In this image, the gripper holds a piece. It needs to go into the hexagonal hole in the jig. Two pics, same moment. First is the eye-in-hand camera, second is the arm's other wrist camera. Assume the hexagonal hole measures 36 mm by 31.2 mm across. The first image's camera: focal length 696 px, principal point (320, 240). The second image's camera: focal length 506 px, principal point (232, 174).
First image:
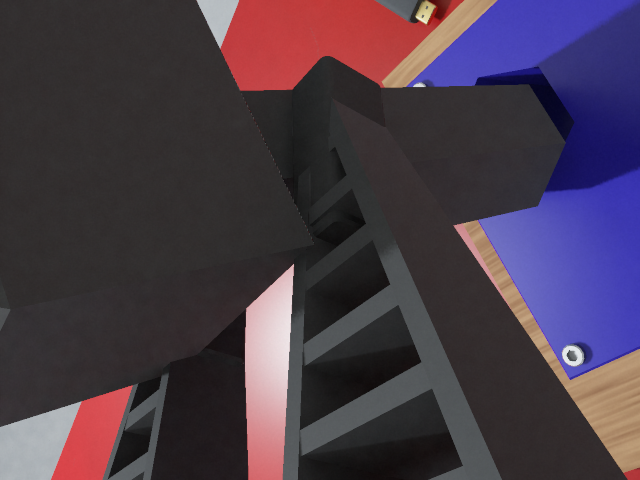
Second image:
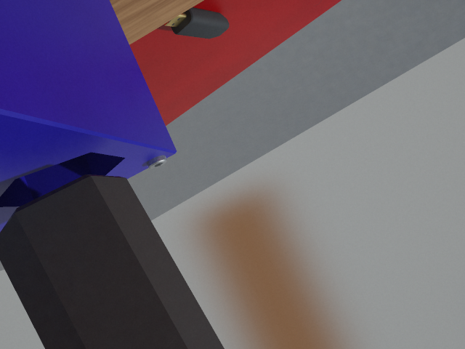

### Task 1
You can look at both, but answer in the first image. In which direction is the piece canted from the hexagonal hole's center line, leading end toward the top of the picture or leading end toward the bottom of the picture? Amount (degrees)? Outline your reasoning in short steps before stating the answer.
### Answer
Leading end at (506, 148)
50 mm back along its center line: (374, 164)
If it were straight, that would be at (392, 151)
The difference has a component of 13.8 px toward the bottom of the picture
At about 4.67 px/mm, that's 13.8 / 4.67 = 3.0 mm
Its rear end leans asin(3.0 / 50) = 3° that way, so its leading end points toward the top of the picture
Answer: 3° up
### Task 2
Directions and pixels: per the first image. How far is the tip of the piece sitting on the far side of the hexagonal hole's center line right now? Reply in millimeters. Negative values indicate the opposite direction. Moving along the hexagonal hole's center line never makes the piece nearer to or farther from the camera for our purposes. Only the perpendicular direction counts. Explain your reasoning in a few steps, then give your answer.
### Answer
The first image: leading end at (506, 148), hexagonal hole at (510, 129)
The second image: leading end at (60, 206), hexagonal hole at (61, 181)
Let g be the gap along the axis, d the offset away from the first image's camera, and s the offset downward in the first image
s ≈ 5.0 mm
In the first image it looks 0.8 mm out along the axis: 0.46 g + 0.89 d - 0.02 s = 0.8
In the second image it looks 5.7 mm out along the axis: 0.96 g + 0.02 d - 0.26 s = 5.7
Solving: g = 7.3 mm, d = -2.8 mm
Answer: -2.8
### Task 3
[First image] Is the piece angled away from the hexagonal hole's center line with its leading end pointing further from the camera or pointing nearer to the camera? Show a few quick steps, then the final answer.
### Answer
If it were straight, the piece would be seen about 28° from end-on
It's seen about 34° from end-on
Its rear end leans 34 - 28 = 6° further from the camera, so its leading end points nearer to the camera
Answer: Nearer
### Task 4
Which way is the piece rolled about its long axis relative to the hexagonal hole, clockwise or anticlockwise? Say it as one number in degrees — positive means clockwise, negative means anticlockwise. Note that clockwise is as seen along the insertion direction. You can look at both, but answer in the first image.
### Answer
0
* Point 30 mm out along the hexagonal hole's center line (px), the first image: (451, 128)
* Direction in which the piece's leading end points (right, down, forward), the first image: [0.75, -0.16, 0.65]
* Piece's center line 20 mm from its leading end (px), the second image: (97, 275)
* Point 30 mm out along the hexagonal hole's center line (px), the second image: (103, 287)
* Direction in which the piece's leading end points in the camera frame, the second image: [-0.52, -0.84, 0.16]
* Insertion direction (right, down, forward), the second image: [-0.41, -0.90, 0.15]
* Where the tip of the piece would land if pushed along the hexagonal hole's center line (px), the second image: (49, 179)
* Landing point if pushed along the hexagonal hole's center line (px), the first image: (519, 148)
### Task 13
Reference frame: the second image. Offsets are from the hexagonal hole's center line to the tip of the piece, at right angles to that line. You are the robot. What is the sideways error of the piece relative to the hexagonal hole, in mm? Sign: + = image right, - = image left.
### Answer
-2.4 mm
